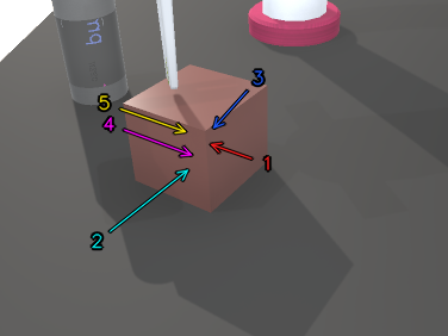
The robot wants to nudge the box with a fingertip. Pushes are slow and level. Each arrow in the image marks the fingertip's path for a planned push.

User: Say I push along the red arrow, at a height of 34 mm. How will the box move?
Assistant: It slides, and turns clockwise by about 10° (seen from above).

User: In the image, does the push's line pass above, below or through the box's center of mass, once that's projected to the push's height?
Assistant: Below it

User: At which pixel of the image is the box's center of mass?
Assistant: (199, 134)

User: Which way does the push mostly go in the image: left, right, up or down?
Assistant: left

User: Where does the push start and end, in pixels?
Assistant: From (251, 158) to (211, 144)
